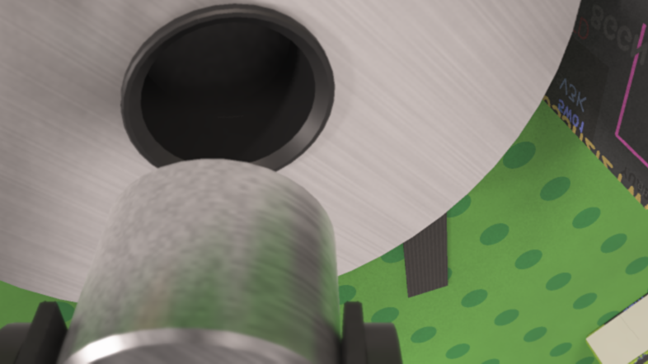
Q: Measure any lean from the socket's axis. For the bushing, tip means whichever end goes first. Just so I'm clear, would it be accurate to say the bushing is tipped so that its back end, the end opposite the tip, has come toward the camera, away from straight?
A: Yes

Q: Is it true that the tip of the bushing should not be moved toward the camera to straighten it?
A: No

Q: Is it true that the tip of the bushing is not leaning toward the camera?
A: Yes

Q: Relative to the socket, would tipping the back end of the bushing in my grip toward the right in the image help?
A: Yes

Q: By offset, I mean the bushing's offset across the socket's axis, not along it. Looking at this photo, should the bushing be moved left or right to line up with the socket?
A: It should be moved right.

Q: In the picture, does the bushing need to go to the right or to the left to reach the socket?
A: It needs to go to the right.
